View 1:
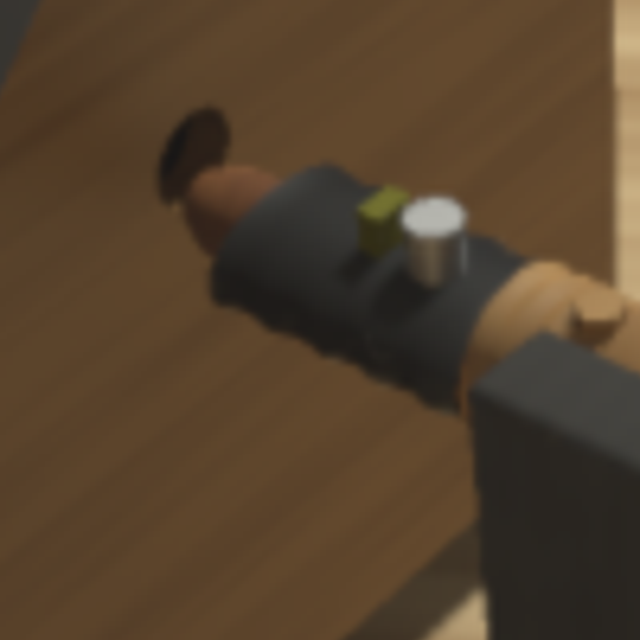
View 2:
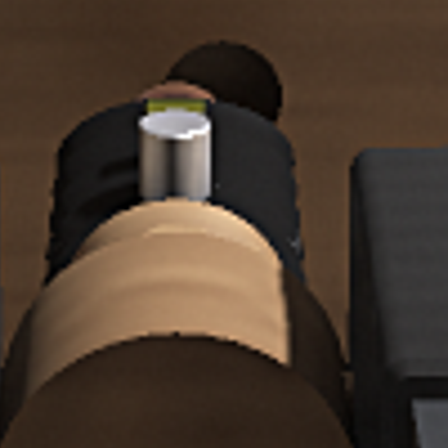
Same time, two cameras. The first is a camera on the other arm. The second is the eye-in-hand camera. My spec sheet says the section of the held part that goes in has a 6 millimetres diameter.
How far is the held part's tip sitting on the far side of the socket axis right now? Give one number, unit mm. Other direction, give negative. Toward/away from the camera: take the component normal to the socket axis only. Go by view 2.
0
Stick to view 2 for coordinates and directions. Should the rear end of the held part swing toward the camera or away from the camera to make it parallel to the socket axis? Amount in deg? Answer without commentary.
1° away
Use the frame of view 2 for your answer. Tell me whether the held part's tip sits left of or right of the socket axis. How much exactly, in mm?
3 mm left
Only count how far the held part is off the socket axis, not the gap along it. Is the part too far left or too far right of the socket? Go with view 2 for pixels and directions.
left
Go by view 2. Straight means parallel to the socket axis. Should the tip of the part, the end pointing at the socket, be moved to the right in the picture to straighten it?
No
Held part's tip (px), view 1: (205, 200)
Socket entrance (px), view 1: (193, 158)
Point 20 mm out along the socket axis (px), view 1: (448, 274)
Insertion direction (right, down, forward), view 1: [-0.84, -0.32, 0.44]
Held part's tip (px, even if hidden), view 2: (175, 122)
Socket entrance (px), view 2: (221, 98)
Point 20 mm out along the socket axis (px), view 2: (241, 246)
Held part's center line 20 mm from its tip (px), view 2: (175, 268)
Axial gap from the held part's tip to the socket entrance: 3 mm
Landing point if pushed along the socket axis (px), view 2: (173, 99)
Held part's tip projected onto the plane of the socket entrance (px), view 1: (163, 180)
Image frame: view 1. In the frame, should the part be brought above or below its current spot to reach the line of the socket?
Above
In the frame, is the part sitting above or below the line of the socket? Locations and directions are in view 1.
Below
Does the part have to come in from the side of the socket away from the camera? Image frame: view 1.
No
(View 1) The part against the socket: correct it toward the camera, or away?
away
